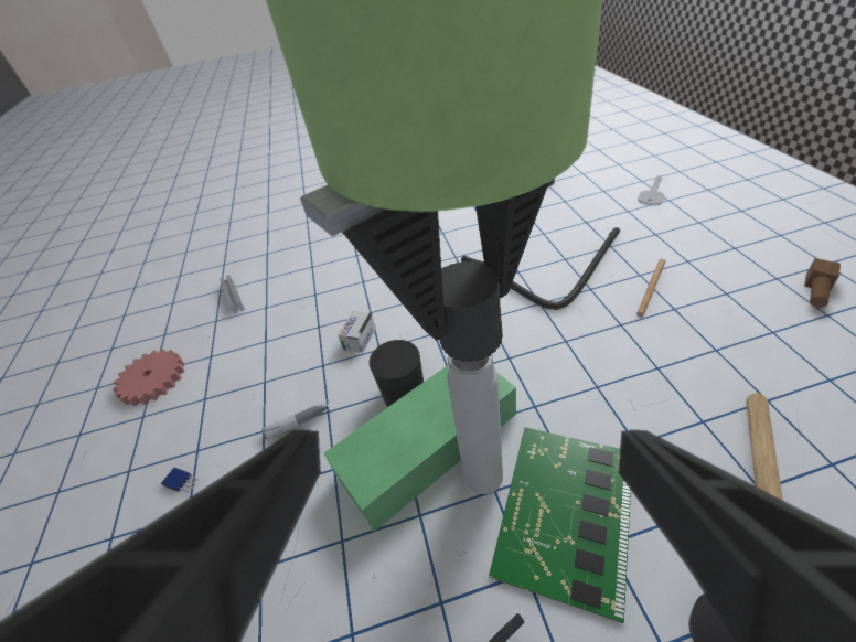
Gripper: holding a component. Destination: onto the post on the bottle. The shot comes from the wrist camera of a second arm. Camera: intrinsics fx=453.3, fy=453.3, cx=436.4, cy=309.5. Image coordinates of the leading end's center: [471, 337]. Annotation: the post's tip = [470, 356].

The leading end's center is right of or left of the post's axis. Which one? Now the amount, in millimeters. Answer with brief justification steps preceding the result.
Leading end at [471, 337], post at [470, 356]
Gap along the axis ≈ 12.0 mm
Pushed straight on, it lands at [473, 357]
Its miss has a component of 3.1 px right
Scale that way ≈ 2.44 px/mm
Offset = 3.1 / 2.44 = 1.3 mm
=> Right, 1.3 mm
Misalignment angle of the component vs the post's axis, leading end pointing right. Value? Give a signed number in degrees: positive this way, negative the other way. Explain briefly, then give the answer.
Leading end at [471, 337]
20 mm back along its center line: [465, 300]
If it were straight, that would be at [467, 299]
The difference has a component of 1.7 px left
At about 2.77 px/mm, that's 1.7 / 2.77 = 0.6 mm
Its top leans asin(0.6 / 20) = 2° that way, so its leading end points right
=> +2
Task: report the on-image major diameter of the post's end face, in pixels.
46 px
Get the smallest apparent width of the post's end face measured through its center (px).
34 px
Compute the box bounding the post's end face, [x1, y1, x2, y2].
[447, 339, 493, 374]
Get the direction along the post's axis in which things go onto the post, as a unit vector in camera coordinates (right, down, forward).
[0.12, 0.73, 0.68]
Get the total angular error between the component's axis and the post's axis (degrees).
2 degrees
